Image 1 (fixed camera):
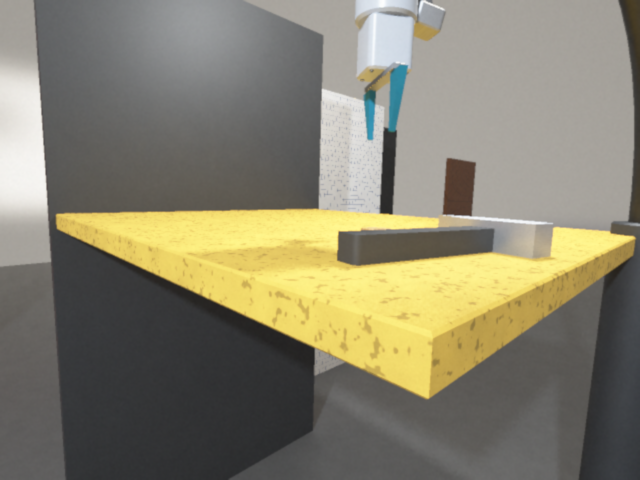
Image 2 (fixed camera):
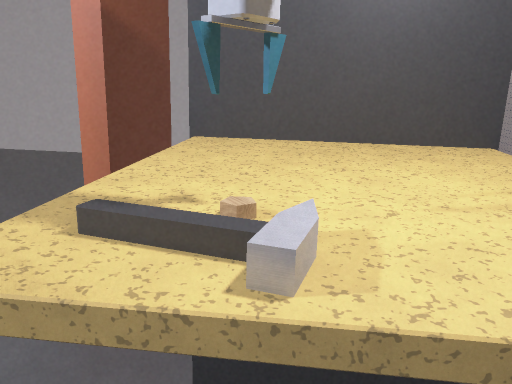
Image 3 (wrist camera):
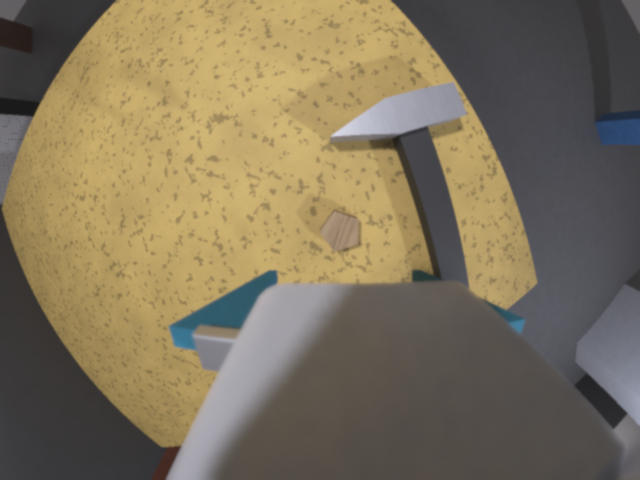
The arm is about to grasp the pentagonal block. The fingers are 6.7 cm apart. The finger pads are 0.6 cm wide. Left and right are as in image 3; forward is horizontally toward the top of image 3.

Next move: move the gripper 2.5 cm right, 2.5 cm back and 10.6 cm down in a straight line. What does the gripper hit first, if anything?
Nothing
